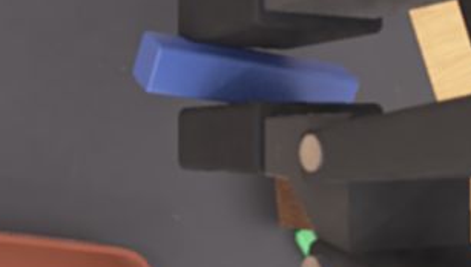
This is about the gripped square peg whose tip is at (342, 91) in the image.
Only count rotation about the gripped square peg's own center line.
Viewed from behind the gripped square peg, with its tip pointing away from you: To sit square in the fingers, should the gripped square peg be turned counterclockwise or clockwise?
Counterclockwise
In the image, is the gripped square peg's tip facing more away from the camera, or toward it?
Away
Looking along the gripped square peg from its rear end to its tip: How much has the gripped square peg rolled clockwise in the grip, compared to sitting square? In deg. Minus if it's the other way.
27
